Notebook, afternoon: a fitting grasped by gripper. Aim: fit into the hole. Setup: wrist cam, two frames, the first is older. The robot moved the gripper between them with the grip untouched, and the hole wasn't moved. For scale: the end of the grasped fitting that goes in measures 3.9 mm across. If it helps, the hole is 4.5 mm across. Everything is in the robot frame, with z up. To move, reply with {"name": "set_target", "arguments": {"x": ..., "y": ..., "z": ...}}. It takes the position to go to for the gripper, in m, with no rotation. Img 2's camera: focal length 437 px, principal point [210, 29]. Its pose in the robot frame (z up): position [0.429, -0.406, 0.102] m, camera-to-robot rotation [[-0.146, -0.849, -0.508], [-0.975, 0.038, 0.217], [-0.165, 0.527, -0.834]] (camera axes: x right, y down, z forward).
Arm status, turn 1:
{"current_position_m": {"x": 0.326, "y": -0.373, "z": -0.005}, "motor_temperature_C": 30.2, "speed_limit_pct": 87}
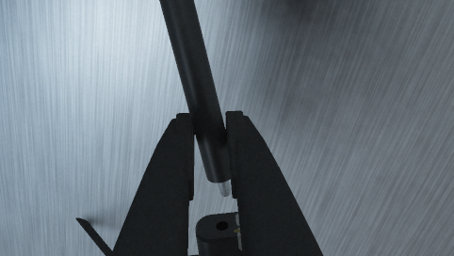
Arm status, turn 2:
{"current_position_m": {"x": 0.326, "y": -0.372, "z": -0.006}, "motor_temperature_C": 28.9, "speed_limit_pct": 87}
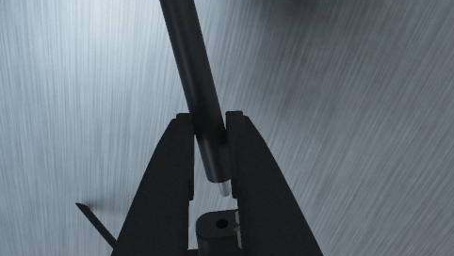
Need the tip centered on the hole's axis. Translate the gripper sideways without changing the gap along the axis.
{"name": "set_target", "arguments": {"x": 0.326, "y": -0.369, "z": -0.006}}

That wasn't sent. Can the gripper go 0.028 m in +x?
{"name": "set_target", "arguments": {"x": 0.354, "y": -0.372, "z": -0.006}}
